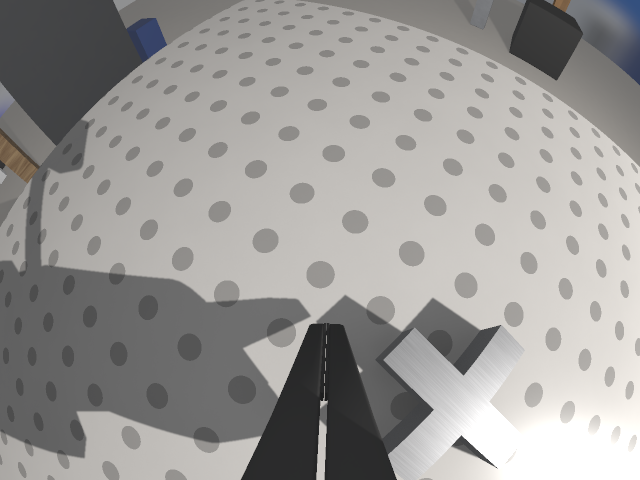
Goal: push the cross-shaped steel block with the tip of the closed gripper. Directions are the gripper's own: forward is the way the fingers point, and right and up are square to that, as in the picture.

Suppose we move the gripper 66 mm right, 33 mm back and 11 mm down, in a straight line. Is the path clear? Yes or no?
No
